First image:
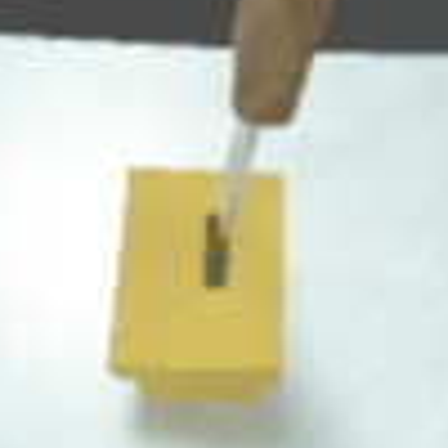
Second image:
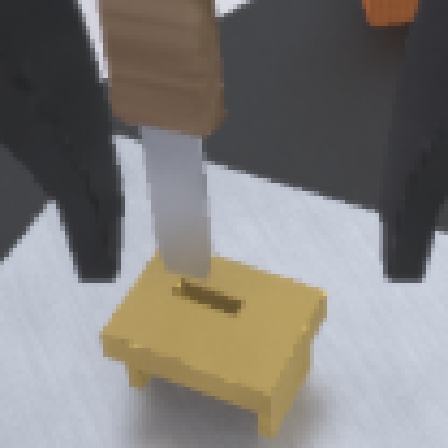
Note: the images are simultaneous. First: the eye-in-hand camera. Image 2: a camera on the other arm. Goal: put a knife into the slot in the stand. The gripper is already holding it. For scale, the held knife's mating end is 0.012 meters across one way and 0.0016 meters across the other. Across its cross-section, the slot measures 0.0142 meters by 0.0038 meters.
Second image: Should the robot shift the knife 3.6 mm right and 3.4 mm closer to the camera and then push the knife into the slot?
Not yet. Swing the knife's upper end 10° closer to the camera, pivoting on its tip. Then make that move, and guide it straight in.
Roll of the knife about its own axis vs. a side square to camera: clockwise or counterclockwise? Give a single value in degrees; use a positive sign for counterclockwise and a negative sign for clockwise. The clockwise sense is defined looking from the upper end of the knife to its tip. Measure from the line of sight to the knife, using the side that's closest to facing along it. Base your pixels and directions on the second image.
-32
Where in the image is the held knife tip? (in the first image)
(223, 213)
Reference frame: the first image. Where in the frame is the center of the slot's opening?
(216, 249)
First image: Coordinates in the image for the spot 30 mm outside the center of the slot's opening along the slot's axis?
(213, 152)
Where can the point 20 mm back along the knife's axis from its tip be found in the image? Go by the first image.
(243, 141)
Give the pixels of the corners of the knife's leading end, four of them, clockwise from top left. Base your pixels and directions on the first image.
(221, 190), (226, 190), (225, 237), (220, 236)
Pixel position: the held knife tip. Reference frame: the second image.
(187, 274)
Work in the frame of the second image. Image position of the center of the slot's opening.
(208, 297)
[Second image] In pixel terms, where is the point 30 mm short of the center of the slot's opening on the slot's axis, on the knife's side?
(195, 191)
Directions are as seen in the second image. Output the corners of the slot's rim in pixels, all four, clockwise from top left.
(181, 280), (244, 301), (235, 314), (172, 293)
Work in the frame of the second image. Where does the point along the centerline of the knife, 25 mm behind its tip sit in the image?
(175, 170)
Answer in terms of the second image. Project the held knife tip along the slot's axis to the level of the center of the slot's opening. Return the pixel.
(189, 286)
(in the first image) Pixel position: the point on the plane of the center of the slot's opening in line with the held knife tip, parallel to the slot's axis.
(223, 224)
